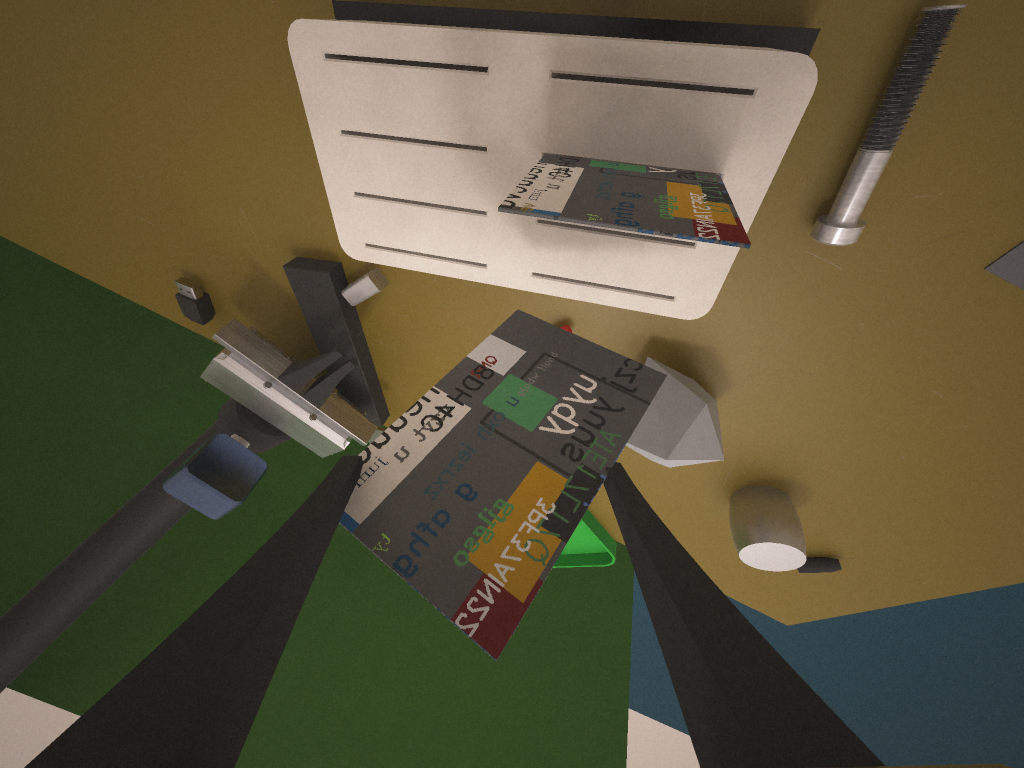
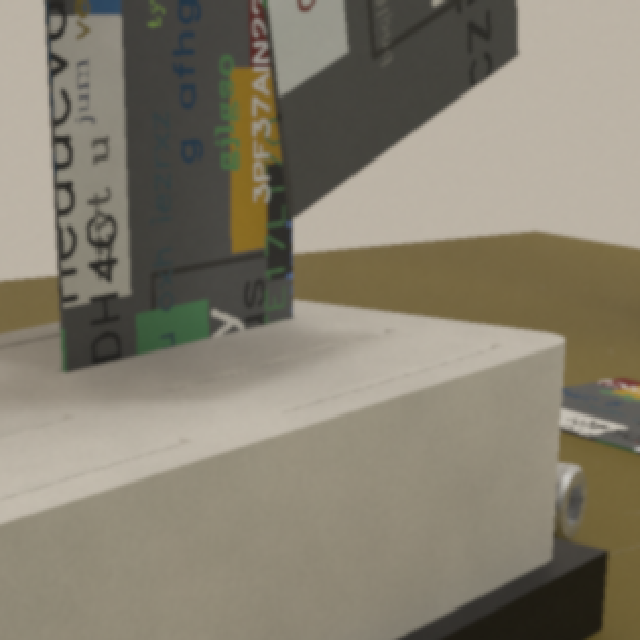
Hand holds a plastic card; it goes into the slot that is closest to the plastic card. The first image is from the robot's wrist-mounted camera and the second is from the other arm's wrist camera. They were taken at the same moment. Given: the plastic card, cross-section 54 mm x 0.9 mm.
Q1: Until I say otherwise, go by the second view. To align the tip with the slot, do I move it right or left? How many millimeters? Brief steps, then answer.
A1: Tip at (411, 132), slot at (396, 375)
Gap along the axis ≈ 33.9 mm
Pushed straight in, it lands at (404, 378)
Its miss has a component of 8.2 px right
Scale that way ≈ 6.98 px/mm
Offset = 8.2 / 6.98 = 1.2 mm
Answer: left, 1.2 mm

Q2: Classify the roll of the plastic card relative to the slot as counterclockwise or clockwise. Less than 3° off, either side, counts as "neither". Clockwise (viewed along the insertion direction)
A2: neither

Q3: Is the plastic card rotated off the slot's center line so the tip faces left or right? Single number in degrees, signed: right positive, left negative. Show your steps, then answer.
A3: Tip at (411, 132)
10 mm back along its center line: (406, 60)
If it were straight, that would be at (413, 54)
The difference has a component of 7.0 px left
At about 7.57 px/mm, that's 7.0 / 7.57 = 0.9 mm
Its back end leans asin(0.9 / 10) = 5° that way, so its tip points right
Answer: 5

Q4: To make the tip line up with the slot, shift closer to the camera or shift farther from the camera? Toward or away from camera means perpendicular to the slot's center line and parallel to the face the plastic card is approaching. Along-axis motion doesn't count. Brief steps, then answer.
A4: The second view: tip at (411, 132), slot at (396, 375)
The first view: tip at (586, 340), slot at (600, 286)
Let g be the gap along the axis, d the offset away from the second view's camera, and s the offset to the right in the second view
s ≈ 1.2 mm
In the second view it looks 32.7 mm out along the axis: 0.98 g + 0.22 d = 32.7
In the first view it looks -0.9 mm across the axis (right is positive): 0.84 d + 0.54 s = -0.9
Solving: g = 33.8 mm, d = -1.8 mm
Answer: farther

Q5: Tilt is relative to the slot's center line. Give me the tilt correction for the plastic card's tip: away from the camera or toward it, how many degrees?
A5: Toward the camera, 20°

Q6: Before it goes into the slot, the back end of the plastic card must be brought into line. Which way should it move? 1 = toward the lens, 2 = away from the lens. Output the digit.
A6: 2
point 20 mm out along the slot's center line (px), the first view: (595, 313)
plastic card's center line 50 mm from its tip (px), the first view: (495, 448)
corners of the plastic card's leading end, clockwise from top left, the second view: (296, 213), (508, 59), (513, 60), (301, 214)
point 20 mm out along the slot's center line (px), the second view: (400, 234)
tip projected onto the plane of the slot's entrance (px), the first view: (597, 290)

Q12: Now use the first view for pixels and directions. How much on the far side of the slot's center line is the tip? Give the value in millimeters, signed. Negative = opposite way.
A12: 2.0

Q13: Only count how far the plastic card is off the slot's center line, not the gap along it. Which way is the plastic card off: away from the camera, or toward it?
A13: away
